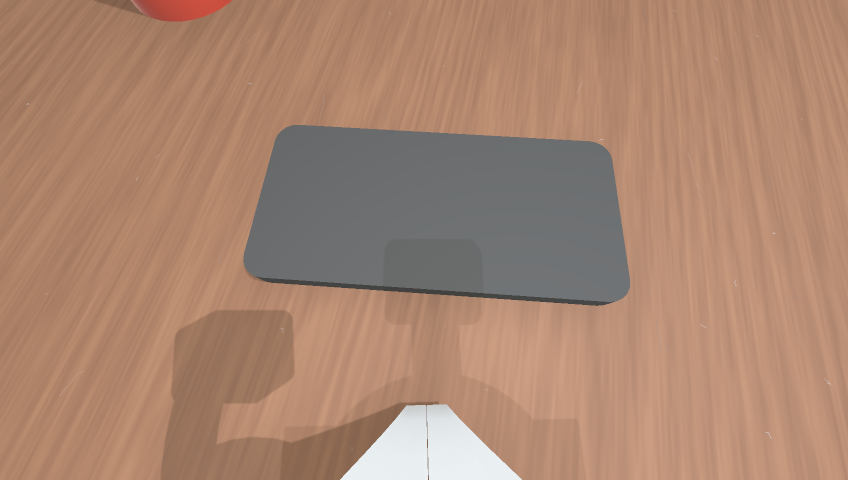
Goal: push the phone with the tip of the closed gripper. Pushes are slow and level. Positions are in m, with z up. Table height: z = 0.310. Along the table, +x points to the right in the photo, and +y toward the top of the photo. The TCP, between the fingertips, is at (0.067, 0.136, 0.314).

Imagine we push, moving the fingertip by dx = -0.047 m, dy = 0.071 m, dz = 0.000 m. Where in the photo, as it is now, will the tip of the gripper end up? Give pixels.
(316, 224)

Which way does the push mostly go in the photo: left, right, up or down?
up

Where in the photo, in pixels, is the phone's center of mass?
(437, 208)

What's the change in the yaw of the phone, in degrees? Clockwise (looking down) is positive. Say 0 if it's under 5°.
19

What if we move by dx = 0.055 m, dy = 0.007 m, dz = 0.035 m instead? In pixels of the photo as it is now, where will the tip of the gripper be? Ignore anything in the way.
(642, 400)

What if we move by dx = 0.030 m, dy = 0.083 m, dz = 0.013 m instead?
(501, 183)
